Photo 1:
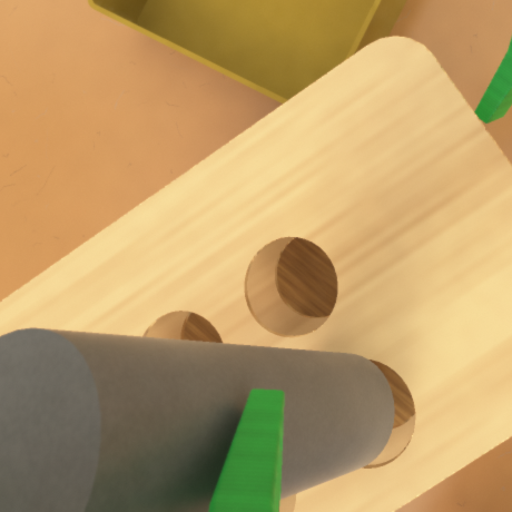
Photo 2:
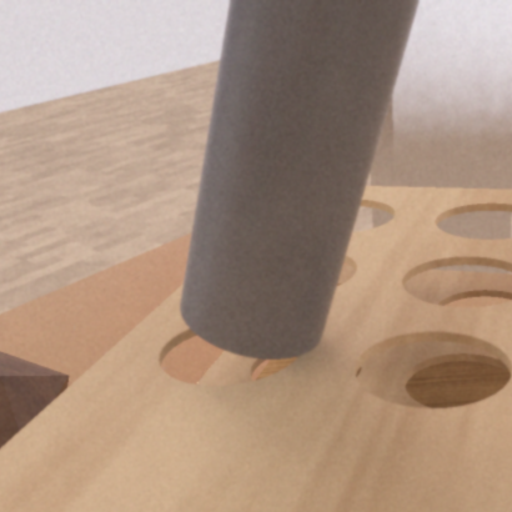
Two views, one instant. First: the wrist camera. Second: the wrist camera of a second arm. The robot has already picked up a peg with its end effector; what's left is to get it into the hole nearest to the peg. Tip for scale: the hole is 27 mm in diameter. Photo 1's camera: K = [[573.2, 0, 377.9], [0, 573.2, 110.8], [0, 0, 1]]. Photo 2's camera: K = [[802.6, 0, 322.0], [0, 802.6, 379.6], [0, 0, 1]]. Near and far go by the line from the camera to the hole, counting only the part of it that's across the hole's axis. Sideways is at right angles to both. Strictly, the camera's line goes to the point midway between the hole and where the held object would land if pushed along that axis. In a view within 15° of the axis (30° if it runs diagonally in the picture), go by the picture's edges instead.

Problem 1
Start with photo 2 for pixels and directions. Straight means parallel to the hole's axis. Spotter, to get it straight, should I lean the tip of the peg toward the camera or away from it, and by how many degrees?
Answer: Toward the camera, 8°

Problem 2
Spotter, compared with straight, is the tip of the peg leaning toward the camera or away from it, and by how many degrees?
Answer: Away from the camera, 8°

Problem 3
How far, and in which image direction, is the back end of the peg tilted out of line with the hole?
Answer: 17° to the right

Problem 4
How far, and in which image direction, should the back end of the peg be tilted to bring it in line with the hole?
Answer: 17° to the left
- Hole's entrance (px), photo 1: (364,412)
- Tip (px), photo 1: (344,409)
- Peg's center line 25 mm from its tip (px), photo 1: (300,416)
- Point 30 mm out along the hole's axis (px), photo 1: (337,465)
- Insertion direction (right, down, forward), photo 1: [0.17, 0.14, 0.98]
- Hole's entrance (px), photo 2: (231,348)
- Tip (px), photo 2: (252,316)
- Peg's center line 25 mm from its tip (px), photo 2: (281,190)
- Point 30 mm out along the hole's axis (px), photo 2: (208,191)
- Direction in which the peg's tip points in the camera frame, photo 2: [-0.24, 0.79, 0.57]
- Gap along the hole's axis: 6.2 mm
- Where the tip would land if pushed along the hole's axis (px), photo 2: (256,346)
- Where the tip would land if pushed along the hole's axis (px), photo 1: (350,401)
